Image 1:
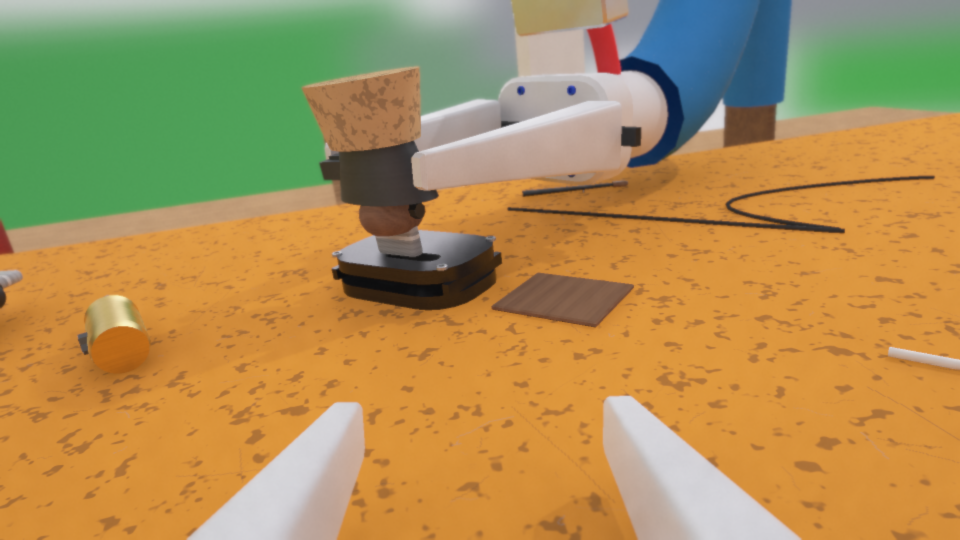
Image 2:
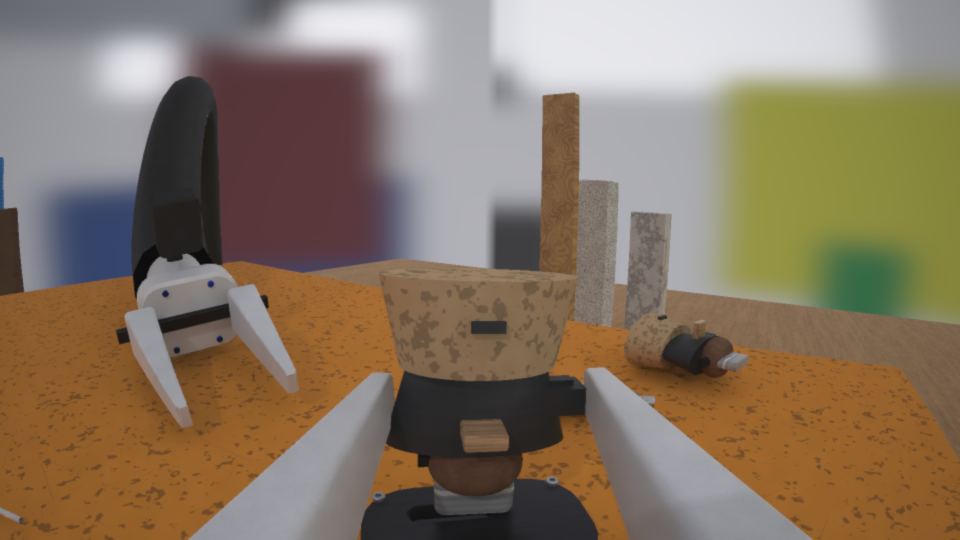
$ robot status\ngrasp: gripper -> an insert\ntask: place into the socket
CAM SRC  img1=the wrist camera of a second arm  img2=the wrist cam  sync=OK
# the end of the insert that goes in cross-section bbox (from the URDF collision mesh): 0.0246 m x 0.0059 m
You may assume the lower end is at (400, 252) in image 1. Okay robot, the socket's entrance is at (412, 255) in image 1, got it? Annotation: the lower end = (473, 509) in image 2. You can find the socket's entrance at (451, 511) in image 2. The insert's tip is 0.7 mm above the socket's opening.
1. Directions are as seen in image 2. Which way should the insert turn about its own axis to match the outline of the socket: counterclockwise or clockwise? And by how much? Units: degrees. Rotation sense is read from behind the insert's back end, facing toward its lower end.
Counterclockwise, 3°
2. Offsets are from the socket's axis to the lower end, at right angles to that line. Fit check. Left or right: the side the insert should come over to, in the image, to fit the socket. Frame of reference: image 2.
Left
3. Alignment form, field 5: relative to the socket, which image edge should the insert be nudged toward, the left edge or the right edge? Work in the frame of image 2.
Left edge
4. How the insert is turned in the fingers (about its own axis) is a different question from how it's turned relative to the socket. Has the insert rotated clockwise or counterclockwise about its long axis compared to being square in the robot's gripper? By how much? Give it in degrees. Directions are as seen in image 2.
Counterclockwise, 8°
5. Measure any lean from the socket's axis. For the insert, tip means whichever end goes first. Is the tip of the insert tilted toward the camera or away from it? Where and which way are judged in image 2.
toward
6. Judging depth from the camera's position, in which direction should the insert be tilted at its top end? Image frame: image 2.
Toward the camera's position
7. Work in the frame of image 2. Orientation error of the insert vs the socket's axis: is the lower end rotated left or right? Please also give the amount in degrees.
Left, 1°
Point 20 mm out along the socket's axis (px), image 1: (405, 210)
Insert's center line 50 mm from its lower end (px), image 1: (373, 138)
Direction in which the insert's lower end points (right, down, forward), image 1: [0.17, 0.91, 0.38]
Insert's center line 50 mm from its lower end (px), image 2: (477, 359)
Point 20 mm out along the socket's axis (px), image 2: (449, 459)
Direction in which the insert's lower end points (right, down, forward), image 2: [-0.03, 1.00, 0.08]
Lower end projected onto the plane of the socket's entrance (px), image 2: (473, 510)
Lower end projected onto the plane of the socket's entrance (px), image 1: (401, 253)
